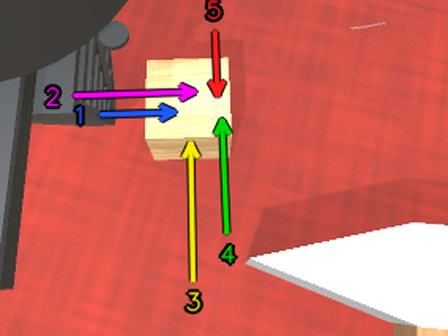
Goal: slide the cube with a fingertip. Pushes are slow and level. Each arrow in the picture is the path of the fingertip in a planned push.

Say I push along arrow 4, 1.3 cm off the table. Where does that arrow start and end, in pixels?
From (226, 232) to (222, 120)

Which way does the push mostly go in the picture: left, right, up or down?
up

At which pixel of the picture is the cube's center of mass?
(189, 111)

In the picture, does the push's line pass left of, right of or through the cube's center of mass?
Right of it

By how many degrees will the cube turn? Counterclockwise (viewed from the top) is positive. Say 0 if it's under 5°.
28
